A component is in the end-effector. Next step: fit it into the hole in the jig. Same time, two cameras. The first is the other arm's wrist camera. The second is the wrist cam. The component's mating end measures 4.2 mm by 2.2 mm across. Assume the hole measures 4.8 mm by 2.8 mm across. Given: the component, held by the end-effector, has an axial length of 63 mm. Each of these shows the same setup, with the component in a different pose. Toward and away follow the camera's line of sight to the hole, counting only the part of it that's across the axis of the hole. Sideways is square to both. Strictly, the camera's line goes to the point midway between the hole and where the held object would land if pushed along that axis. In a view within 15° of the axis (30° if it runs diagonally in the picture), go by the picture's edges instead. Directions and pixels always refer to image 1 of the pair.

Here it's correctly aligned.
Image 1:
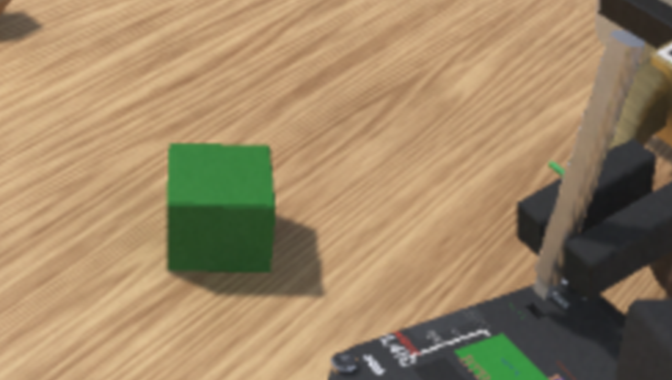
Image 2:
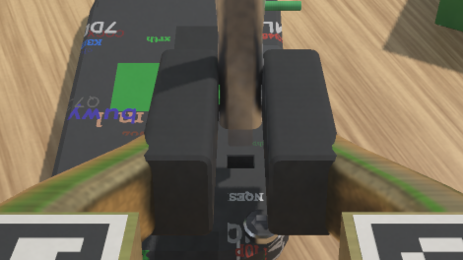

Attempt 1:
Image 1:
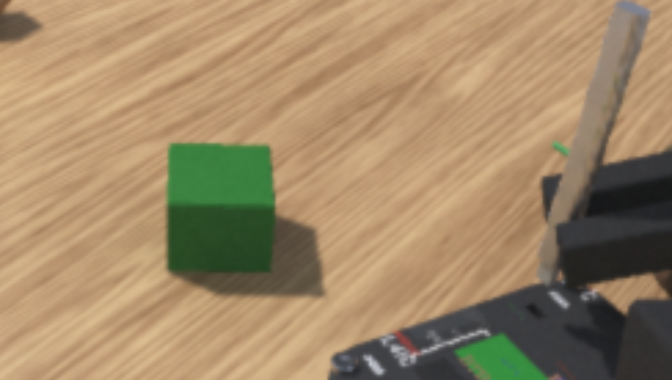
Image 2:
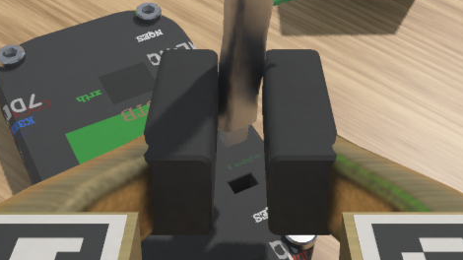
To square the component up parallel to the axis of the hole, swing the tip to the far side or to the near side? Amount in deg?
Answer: Far side, 2.8 degrees
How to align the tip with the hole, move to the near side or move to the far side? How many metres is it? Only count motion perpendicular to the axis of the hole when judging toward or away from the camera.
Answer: Far side, 0.002 m
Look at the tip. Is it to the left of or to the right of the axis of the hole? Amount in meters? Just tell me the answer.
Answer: 0.000 m
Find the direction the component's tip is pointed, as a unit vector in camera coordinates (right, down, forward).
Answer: [-0.06, 0.76, 0.65]

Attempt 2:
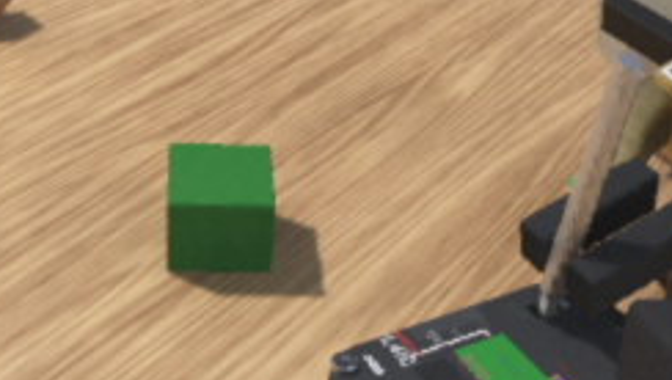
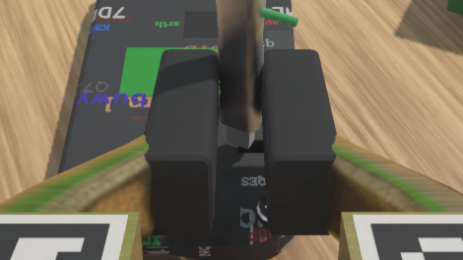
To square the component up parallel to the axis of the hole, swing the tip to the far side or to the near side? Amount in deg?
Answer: 0.0 degrees
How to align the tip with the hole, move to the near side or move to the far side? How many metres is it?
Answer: Far side, 0.001 m
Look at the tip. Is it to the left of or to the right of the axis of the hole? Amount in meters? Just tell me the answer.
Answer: Right, 0.002 m
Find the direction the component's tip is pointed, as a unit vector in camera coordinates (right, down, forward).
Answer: [-0.05, 0.73, 0.68]

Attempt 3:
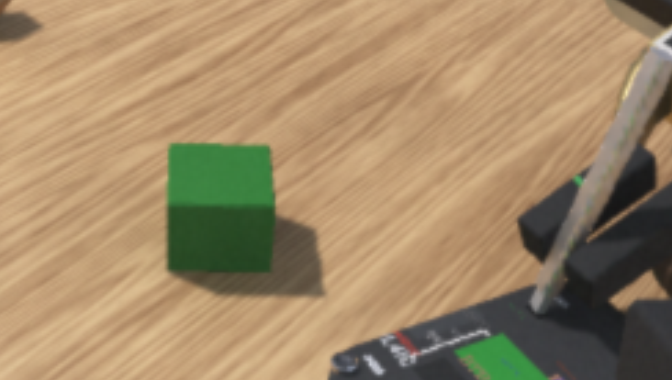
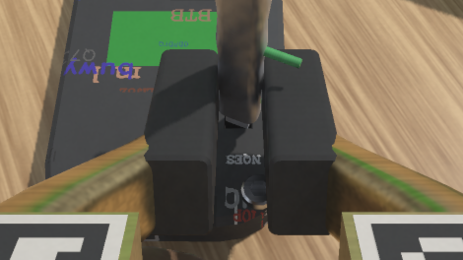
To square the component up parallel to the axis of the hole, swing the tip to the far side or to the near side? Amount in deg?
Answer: Far side, 9.3 degrees
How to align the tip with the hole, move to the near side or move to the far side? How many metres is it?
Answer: 0.000 m
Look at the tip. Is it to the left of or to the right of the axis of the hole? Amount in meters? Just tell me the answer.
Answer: 0.000 m
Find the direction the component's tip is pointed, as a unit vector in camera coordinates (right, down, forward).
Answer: [-0.22, 0.78, 0.59]

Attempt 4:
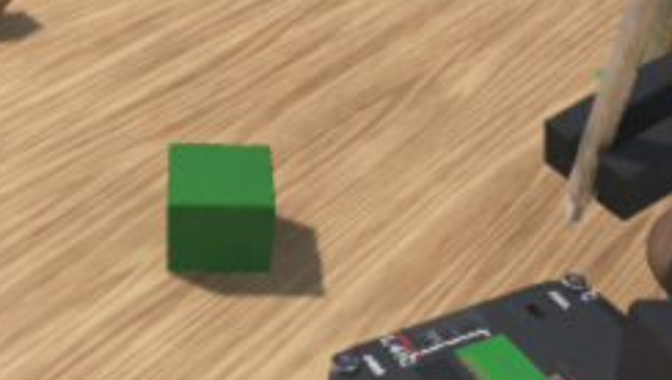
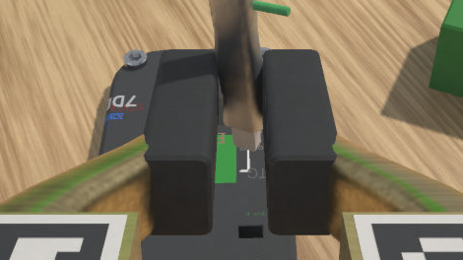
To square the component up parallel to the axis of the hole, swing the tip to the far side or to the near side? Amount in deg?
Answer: Near side, 4.5 degrees
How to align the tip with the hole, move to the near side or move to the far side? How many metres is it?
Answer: Near side, 0.001 m
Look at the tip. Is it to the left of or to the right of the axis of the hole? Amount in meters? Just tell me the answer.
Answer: Right, 0.001 m
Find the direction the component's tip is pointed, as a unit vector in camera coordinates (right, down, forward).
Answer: [-0.02, 0.68, 0.73]
